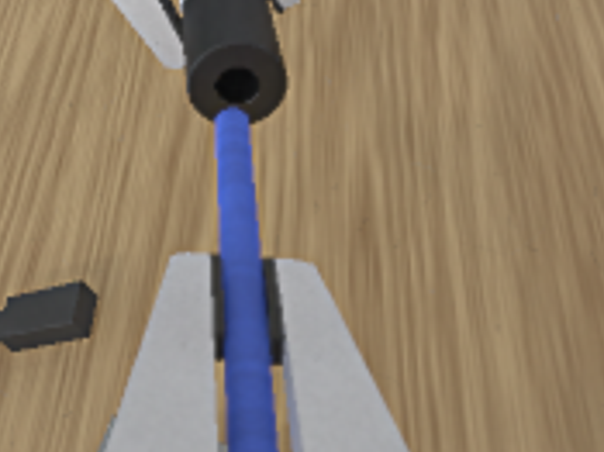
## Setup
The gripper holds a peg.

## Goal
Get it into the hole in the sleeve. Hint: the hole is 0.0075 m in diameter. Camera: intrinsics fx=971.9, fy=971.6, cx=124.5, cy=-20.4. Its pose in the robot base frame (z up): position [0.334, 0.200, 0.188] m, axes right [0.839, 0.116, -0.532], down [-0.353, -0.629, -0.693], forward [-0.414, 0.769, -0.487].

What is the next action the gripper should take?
Swing the peg's rear end 3 degrees right, pivoting on its tip. Shift the peg 1.8 mm right. Then guide it straight in.
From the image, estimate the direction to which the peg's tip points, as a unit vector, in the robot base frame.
[-0.16, 0.97, -0.16]
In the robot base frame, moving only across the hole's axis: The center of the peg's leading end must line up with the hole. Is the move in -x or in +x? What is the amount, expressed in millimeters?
+x, 1.8 mm
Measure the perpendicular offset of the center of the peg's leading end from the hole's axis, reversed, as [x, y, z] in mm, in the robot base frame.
[1.8, 0.4, -0.1]
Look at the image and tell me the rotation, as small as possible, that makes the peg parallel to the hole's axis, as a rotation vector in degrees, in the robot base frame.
[2, 1, 2]
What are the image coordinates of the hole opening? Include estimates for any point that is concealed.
[237, 86]
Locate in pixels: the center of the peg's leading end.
[231, 120]
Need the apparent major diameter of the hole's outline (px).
44 px
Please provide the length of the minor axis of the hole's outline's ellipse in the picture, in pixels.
37 px
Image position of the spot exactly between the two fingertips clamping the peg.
[240, 267]
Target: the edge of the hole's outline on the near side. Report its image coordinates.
[234, 67]
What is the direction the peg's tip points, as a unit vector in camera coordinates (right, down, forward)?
[0.06, -0.44, 0.89]
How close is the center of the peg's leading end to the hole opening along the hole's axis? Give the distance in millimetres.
8.8 mm
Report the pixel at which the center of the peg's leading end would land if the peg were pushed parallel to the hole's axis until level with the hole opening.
[227, 90]
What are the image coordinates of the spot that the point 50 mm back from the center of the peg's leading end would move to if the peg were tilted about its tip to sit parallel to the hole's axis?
[268, 367]
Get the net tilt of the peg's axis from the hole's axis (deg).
3 degrees
